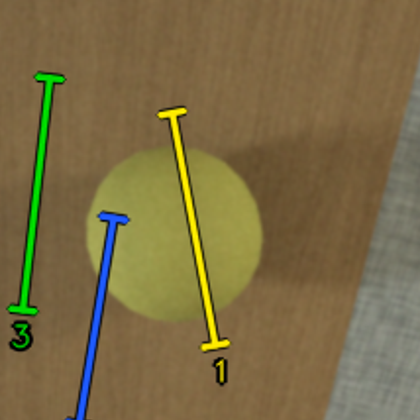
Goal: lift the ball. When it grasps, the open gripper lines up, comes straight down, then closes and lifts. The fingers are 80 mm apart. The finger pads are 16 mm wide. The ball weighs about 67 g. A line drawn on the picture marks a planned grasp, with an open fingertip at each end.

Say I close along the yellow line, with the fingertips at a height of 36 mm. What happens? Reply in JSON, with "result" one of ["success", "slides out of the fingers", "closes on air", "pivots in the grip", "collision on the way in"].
{"result": "success"}
